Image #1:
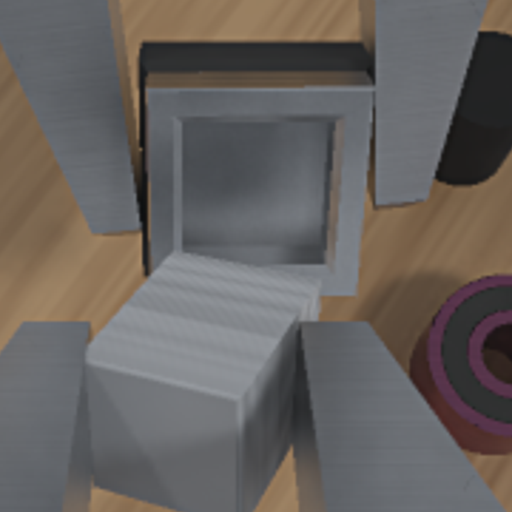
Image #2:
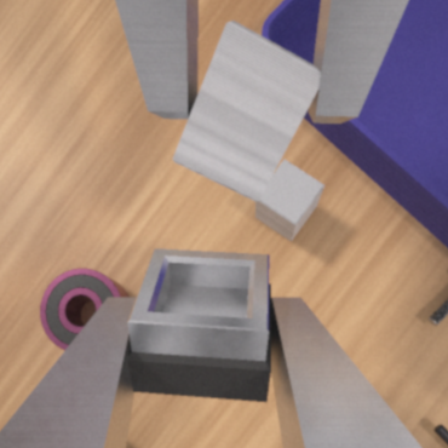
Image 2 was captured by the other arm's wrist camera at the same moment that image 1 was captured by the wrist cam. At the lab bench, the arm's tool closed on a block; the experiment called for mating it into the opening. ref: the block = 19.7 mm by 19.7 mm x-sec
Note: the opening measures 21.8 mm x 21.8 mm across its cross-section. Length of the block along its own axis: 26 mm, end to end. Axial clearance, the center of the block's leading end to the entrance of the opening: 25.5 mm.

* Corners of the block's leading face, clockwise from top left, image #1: (179, 253), (318, 280), (311, 401), (183, 370)
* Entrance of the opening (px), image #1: (256, 198)
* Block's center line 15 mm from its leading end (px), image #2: (248, 102)
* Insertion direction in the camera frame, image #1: [0.02, -0.52, 0.85]
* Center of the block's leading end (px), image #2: (217, 169)
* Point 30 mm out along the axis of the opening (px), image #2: (203, 164)
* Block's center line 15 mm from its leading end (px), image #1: (200, 393)
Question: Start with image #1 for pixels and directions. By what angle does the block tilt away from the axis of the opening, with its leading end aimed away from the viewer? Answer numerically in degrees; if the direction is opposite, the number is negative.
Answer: -4
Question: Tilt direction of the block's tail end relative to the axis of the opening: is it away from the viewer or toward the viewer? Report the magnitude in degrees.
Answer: Away, 4°
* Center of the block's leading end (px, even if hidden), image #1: (246, 328)
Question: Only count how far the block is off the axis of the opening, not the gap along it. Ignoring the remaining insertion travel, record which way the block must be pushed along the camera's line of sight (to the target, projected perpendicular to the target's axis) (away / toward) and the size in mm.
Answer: Toward, 8.1 mm
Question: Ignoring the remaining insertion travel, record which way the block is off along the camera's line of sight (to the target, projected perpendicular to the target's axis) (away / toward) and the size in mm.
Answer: Away, 8.1 mm
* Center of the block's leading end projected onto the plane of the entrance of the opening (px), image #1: (239, 252)
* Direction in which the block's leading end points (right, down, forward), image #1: [0.42, -0.58, 0.70]
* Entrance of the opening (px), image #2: (204, 284)
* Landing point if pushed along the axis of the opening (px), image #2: (216, 266)
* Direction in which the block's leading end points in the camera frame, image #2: [-0.41, 0.73, 0.55]
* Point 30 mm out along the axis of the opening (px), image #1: (268, 283)
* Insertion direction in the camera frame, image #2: [0.01, 0.74, 0.67]
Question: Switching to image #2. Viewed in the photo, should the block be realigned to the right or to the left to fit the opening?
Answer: Left
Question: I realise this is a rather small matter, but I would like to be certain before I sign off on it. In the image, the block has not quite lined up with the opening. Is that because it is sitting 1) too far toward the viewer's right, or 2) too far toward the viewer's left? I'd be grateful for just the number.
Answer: 1
